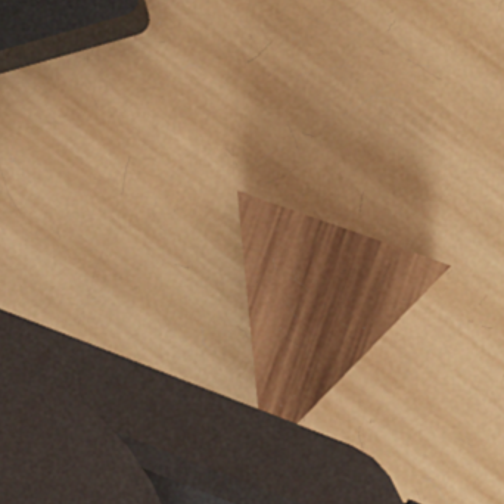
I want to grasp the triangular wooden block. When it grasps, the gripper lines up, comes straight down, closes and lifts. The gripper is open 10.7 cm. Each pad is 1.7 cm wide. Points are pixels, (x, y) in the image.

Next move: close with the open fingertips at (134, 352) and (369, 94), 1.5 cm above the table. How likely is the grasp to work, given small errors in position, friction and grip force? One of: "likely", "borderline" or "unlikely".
borderline
